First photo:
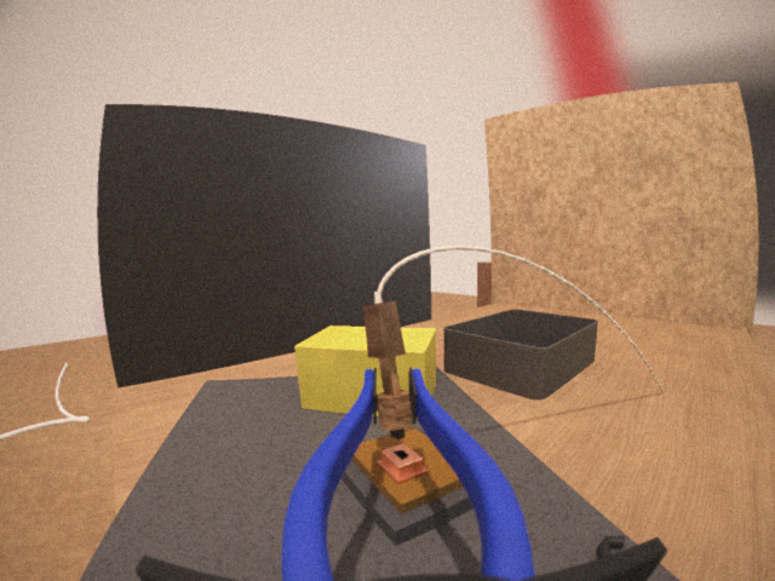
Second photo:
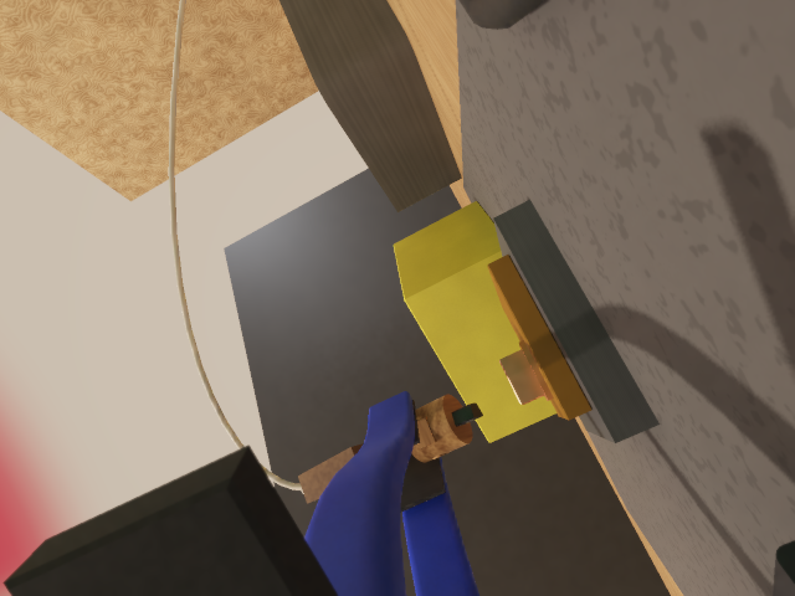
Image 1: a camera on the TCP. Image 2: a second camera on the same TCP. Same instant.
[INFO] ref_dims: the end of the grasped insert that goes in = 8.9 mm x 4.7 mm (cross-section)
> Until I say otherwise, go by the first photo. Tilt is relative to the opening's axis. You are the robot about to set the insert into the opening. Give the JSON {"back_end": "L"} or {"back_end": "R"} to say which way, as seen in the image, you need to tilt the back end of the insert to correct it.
{"back_end": "R"}

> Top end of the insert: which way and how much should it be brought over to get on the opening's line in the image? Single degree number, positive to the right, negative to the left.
6.6°

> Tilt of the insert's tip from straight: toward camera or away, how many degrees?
Toward, 11.9°

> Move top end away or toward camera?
toward

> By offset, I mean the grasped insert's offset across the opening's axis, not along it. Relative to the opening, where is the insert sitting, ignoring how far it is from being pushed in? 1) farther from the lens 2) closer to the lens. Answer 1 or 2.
2

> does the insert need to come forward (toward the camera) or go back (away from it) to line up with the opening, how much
back, 4 mm

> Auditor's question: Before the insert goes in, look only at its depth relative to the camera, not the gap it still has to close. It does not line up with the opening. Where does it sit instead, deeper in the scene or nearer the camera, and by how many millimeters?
Nearer the camera, 4 mm

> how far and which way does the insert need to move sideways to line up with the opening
1 mm right

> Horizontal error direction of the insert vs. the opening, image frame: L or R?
L
